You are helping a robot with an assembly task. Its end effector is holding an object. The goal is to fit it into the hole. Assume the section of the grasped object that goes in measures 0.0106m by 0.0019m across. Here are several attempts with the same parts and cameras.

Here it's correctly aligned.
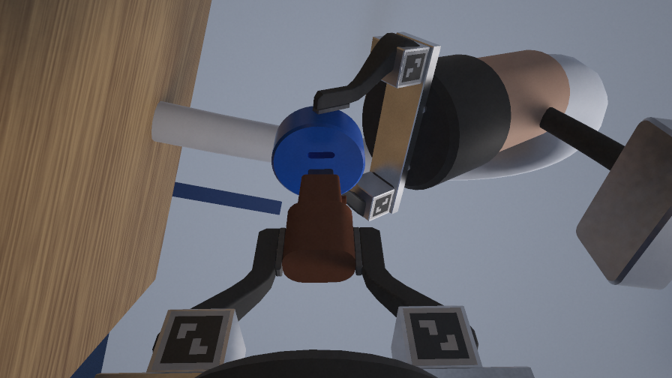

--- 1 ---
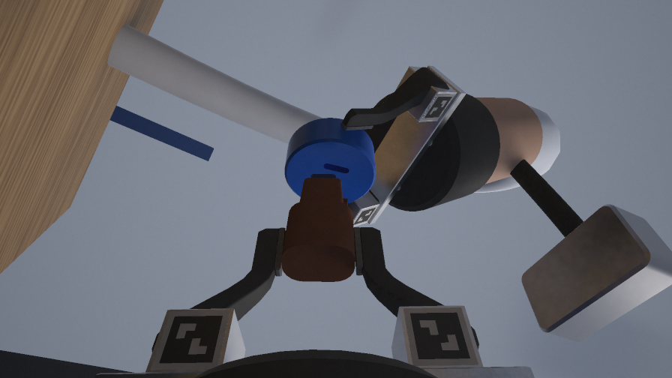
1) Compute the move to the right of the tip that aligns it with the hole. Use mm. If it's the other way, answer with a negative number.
6

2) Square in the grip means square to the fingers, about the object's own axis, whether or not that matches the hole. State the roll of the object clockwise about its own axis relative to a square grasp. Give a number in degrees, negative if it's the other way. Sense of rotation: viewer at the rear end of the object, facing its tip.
0

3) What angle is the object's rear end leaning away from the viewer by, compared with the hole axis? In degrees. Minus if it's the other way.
-9

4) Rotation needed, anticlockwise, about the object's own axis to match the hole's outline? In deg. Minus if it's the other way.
-17

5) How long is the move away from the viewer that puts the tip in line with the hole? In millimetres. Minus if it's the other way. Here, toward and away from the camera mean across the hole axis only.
5

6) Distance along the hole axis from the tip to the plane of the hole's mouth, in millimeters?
11 mm

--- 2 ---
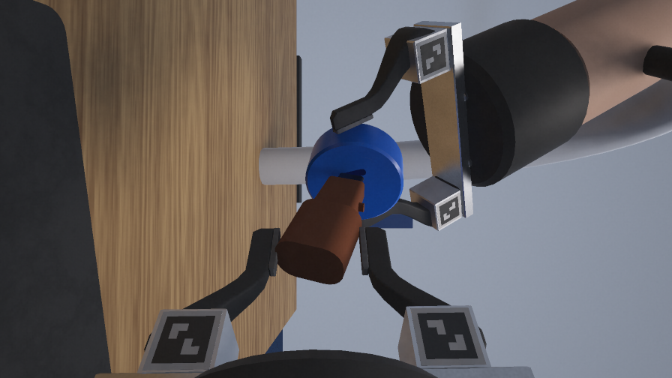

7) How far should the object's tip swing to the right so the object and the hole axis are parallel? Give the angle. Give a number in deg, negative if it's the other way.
-11

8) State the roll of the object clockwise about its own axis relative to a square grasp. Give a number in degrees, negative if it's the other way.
-1

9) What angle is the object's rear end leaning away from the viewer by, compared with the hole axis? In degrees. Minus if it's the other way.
-1

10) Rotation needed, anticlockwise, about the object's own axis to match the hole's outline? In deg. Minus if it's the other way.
20

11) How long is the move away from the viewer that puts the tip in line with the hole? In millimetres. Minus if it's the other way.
0

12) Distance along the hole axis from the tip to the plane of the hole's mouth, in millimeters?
1 mm

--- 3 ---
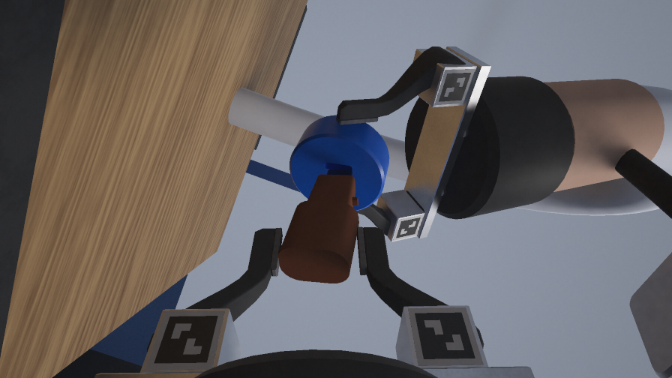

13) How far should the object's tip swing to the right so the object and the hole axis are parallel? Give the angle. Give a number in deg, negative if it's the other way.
3

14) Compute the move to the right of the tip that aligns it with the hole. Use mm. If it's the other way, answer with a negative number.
-1

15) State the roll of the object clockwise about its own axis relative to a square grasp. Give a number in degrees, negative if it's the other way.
-6

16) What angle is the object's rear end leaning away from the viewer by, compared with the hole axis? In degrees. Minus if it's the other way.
-1

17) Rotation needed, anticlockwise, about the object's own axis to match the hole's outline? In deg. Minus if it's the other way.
-6

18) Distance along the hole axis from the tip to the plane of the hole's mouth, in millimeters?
2 mm

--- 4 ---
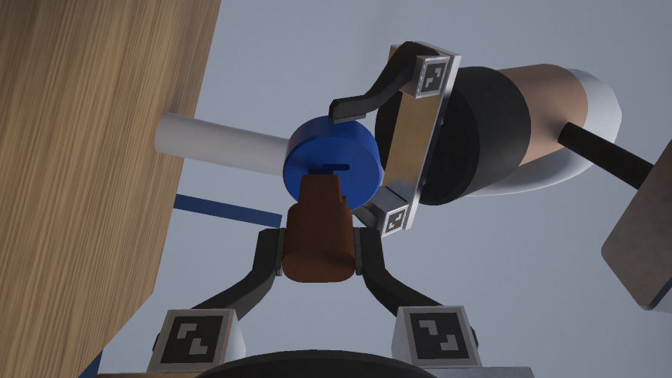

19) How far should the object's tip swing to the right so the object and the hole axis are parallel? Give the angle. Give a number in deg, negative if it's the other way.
1

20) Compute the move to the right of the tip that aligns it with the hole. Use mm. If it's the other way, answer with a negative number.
6

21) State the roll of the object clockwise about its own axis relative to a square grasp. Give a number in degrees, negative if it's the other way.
0

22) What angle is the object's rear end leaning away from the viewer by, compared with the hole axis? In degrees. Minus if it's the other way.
2

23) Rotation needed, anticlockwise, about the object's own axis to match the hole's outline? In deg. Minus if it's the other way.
-1

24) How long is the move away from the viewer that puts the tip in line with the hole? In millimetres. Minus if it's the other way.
-2

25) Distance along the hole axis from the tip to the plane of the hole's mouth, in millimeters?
0 mm

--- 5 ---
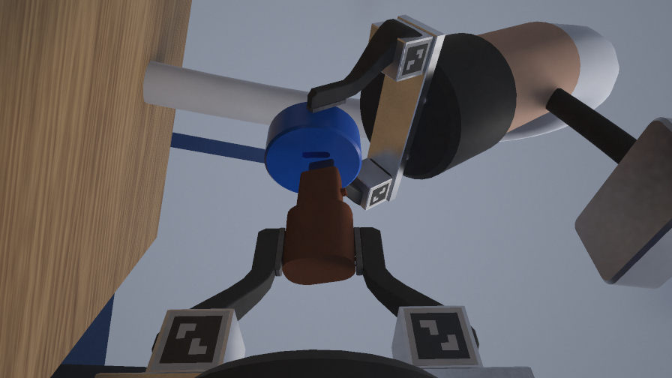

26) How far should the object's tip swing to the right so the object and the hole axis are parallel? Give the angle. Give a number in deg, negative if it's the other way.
-1

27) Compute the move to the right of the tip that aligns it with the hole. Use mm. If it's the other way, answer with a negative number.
-2

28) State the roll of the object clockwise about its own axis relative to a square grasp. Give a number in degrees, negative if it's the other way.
-14

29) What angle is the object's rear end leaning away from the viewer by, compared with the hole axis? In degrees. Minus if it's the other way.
0

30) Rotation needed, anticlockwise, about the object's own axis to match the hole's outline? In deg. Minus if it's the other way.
-14

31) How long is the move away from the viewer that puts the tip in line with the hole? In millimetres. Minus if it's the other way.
1

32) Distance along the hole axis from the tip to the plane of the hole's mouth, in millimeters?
6 mm

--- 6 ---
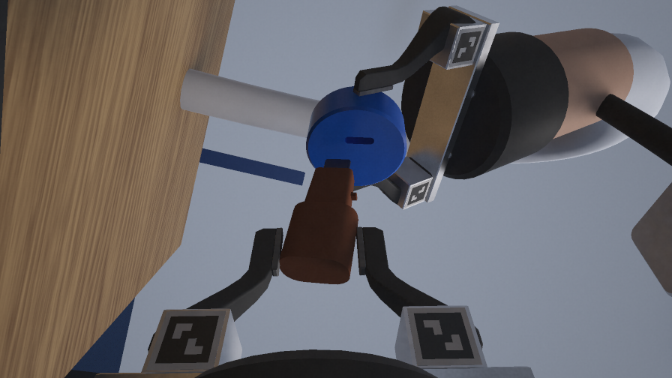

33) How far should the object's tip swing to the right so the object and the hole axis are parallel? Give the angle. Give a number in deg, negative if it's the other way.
-6

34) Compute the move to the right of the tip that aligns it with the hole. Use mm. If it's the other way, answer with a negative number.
8

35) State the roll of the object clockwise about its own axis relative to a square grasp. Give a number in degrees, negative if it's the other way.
-8

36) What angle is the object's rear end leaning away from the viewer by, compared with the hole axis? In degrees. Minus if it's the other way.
6

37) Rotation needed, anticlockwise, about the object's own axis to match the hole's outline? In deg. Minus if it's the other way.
-7

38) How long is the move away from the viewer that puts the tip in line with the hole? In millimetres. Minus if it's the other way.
-6

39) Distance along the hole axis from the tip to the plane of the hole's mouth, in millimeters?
7 mm
